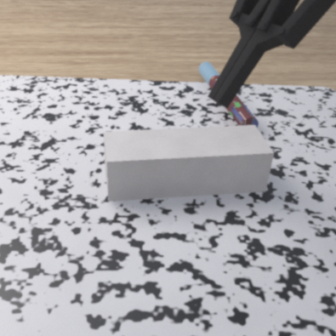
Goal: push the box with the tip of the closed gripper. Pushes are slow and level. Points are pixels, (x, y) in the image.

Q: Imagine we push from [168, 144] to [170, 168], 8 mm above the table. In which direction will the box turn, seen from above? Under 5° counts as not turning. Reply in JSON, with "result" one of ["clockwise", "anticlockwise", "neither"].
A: {"result": "anticlockwise"}
